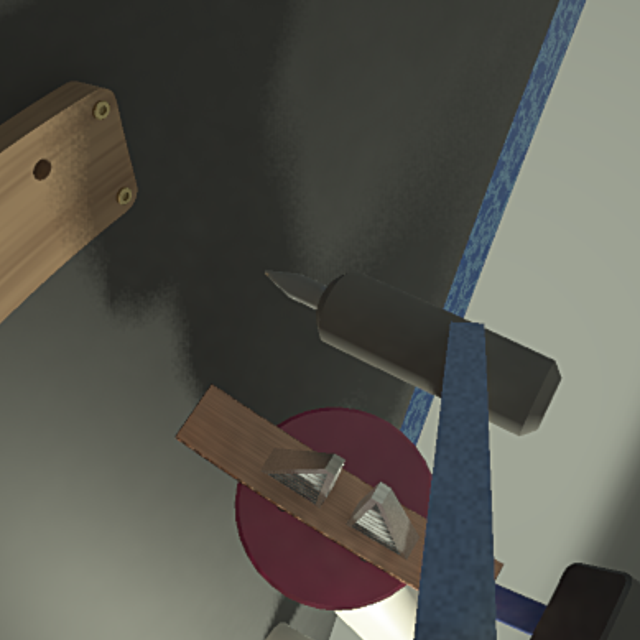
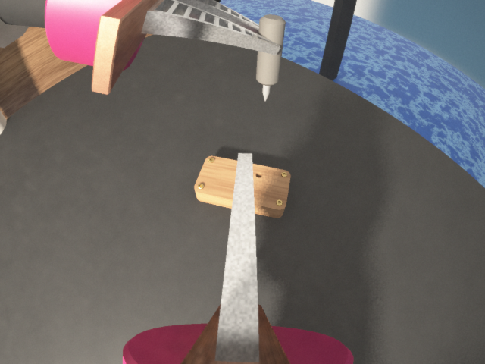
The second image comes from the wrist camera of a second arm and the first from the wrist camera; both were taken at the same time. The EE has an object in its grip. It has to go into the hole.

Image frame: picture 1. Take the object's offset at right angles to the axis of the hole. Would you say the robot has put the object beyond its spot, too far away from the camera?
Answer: No
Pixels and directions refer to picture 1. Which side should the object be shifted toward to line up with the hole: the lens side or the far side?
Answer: the far side
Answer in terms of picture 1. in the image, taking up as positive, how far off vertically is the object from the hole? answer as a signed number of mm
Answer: -0.6 mm
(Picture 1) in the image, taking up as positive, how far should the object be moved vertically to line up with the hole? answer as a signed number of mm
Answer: +0.6 mm
